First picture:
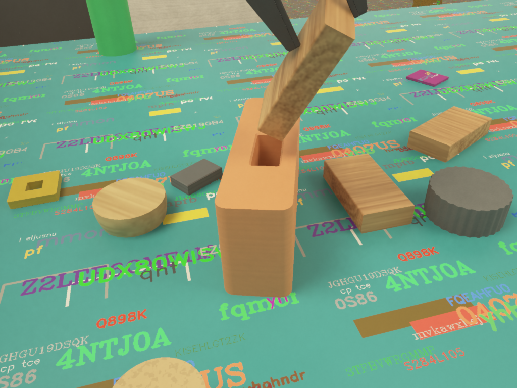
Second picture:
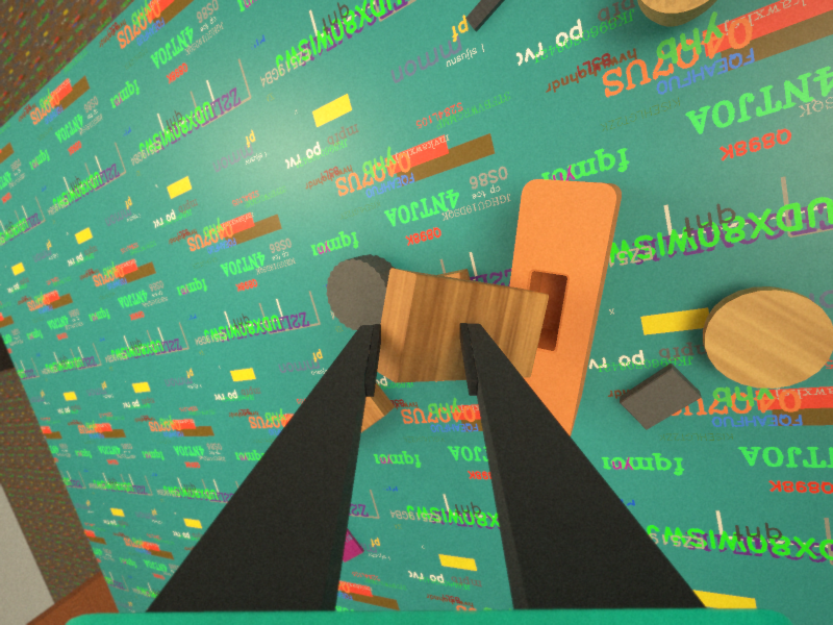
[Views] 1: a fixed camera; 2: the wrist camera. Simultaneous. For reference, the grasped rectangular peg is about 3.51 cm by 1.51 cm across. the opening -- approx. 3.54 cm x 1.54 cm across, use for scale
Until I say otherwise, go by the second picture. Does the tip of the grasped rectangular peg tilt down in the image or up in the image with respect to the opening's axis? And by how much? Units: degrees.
14° down

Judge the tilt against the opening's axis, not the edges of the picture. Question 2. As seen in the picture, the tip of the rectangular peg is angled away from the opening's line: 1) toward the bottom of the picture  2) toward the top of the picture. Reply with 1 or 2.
1

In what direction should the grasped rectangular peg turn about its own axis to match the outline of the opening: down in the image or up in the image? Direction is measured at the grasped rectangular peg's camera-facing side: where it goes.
down

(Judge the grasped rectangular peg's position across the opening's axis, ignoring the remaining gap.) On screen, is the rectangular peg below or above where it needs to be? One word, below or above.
below

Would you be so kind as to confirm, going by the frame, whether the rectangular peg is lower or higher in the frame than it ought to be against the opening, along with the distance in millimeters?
Lower, 4 mm

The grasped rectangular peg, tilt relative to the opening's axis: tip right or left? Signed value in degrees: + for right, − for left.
27

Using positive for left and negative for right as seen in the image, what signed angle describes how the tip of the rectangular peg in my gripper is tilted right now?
-27°
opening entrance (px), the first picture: (267, 148)
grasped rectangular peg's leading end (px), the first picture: (273, 115)
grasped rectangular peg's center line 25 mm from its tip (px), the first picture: (295, 81)
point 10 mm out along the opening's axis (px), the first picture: (267, 132)
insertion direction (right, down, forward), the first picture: [0.03, 0.82, 0.58]
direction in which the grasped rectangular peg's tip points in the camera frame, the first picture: [-0.43, 0.56, 0.71]
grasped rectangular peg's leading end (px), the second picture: (525, 332)
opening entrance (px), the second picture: (543, 312)
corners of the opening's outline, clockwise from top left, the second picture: (531, 271), (567, 276), (554, 352), (520, 344)
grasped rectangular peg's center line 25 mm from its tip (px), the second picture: (483, 329)
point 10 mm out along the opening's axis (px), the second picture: (538, 318)
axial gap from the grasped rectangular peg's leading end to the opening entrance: 19 mm
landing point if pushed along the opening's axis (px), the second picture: (534, 320)
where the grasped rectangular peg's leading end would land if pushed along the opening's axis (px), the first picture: (273, 144)
